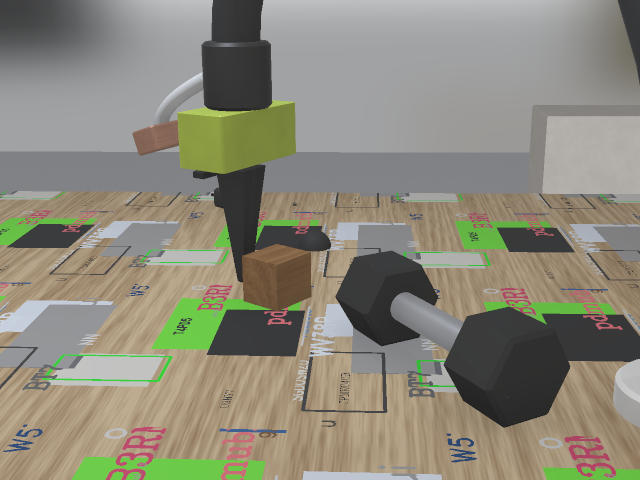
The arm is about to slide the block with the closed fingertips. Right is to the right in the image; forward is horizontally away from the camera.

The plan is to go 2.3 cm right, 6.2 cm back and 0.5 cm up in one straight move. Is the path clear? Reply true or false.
false
